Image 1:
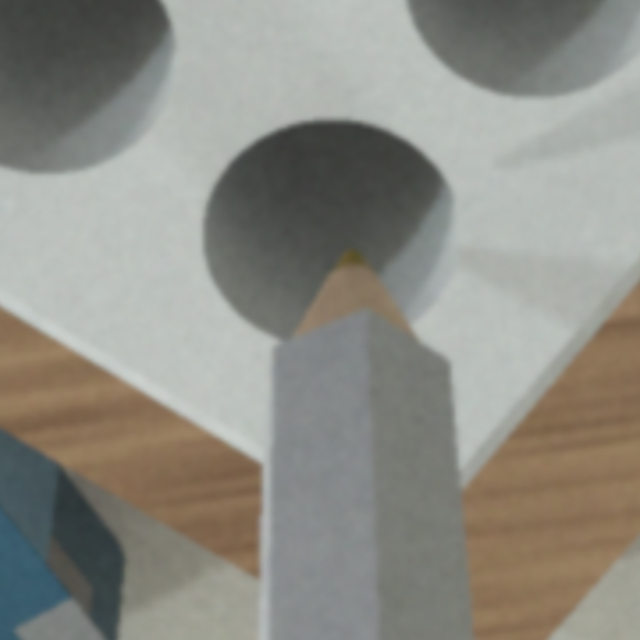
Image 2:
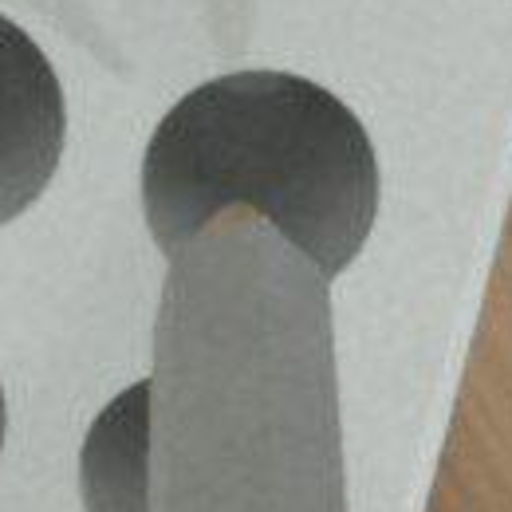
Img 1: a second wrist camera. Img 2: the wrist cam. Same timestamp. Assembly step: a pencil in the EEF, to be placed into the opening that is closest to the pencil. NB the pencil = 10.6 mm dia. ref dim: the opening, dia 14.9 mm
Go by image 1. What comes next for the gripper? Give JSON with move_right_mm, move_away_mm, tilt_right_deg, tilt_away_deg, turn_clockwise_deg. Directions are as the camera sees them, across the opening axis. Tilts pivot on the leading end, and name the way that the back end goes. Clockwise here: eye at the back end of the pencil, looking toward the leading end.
{"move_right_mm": -1.2, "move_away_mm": 1.0, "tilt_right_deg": 0, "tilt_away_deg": 0, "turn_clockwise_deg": 0}
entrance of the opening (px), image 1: (331, 236)
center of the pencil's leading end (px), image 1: (352, 257)
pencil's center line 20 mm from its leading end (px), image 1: (358, 441)
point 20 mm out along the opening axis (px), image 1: (334, 412)
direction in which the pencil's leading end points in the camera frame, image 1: [-0.03, -0.41, 0.91]
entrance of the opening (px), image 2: (259, 188)
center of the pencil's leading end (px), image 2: (238, 205)
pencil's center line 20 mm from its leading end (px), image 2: (241, 332)
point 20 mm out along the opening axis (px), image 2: (264, 311)
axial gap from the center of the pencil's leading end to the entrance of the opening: 0.0047 m
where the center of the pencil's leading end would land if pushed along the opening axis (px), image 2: (237, 178)
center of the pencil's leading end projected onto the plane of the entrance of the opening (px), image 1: (351, 219)
